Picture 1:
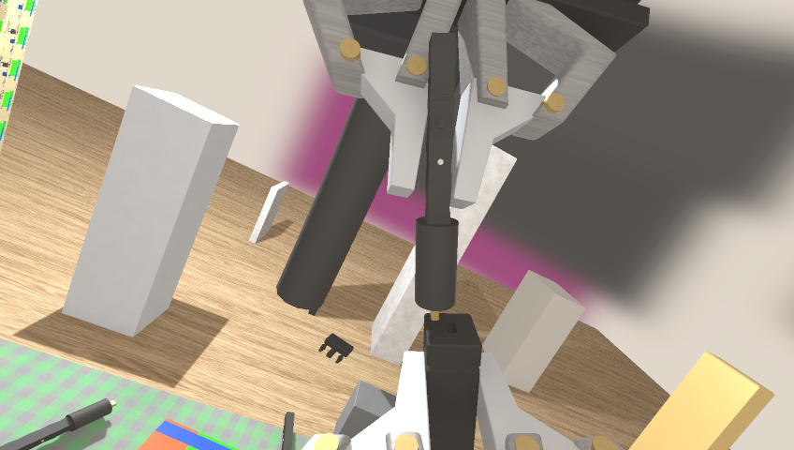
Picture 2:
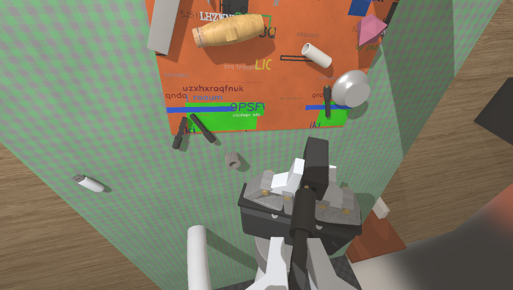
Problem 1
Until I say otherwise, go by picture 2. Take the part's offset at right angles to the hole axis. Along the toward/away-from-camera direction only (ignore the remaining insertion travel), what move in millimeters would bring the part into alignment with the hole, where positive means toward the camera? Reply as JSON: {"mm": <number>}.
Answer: {"mm": -3}

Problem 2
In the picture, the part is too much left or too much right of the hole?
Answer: Too much left

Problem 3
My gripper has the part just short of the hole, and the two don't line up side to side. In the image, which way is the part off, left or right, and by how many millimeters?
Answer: Left, 4 mm

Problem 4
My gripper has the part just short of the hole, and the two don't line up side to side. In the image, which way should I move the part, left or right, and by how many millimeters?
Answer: Right, 4 mm
